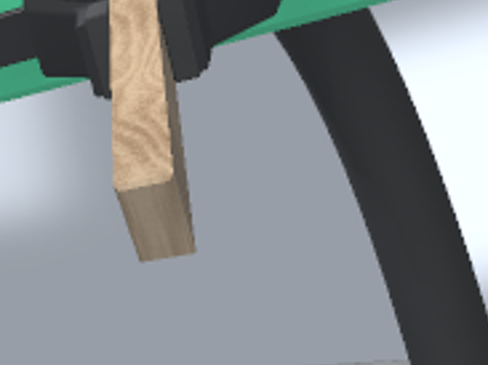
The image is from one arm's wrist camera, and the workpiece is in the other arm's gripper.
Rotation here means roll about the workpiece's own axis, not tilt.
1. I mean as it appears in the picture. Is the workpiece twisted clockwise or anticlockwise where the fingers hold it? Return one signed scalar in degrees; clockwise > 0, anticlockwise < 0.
0
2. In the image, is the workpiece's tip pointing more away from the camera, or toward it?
Toward
